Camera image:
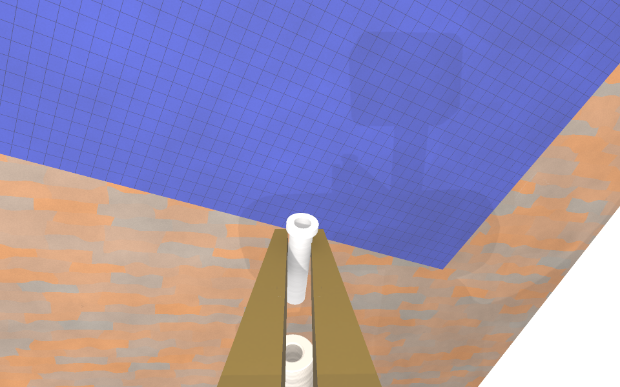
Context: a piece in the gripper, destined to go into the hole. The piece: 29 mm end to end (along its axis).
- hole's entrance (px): [292, 351]
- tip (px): [294, 296]
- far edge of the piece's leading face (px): [294, 288]
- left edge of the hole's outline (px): [281, 352]
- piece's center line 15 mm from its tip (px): [298, 261]
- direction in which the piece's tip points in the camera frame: [-0.10, 0.81, 0.58]
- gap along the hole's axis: 29.7 mm
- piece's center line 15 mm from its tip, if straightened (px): [293, 261]
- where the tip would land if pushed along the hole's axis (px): [295, 354]

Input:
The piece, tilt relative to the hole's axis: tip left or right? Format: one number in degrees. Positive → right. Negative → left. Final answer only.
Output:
-5

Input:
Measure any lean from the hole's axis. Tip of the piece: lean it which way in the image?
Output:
Right

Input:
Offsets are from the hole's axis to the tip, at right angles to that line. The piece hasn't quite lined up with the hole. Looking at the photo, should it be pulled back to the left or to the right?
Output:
It should be pulled back to the left.

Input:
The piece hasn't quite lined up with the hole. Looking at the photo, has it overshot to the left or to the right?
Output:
It has overshot to the right.

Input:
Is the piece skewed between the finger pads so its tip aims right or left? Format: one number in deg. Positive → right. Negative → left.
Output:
-5

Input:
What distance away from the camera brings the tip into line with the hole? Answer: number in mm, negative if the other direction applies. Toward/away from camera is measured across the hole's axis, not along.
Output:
1.2

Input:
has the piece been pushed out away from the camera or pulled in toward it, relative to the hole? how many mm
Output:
pulled in toward the camera, 1.2 mm
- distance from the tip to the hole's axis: 1.6 mm
